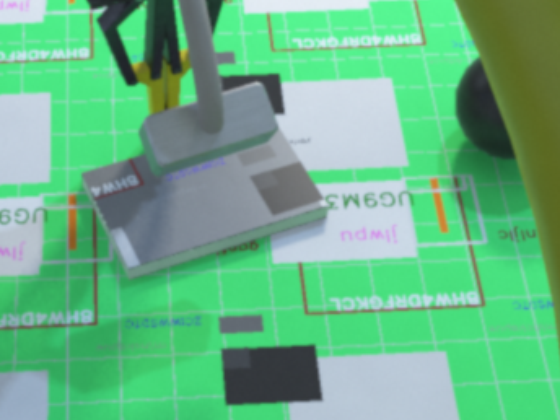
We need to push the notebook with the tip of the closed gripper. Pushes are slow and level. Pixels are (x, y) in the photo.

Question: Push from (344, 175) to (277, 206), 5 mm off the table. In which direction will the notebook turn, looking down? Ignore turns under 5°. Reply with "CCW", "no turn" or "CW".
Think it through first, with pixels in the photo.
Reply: In the photo, it goes mostly left.
The center of mass is at (203, 194).
The push's line passes below the center of mass.
Pushing left, below the center of mass, turns it clockwise.
Answer: CW
